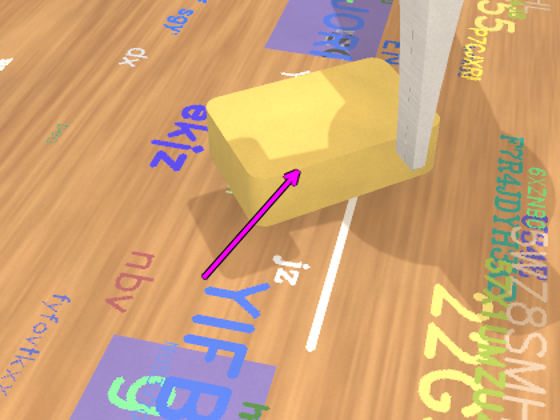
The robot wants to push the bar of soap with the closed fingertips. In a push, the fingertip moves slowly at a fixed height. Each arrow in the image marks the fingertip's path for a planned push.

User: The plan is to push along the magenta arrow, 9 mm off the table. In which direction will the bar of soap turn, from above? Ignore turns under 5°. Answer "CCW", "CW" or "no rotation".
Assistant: no rotation
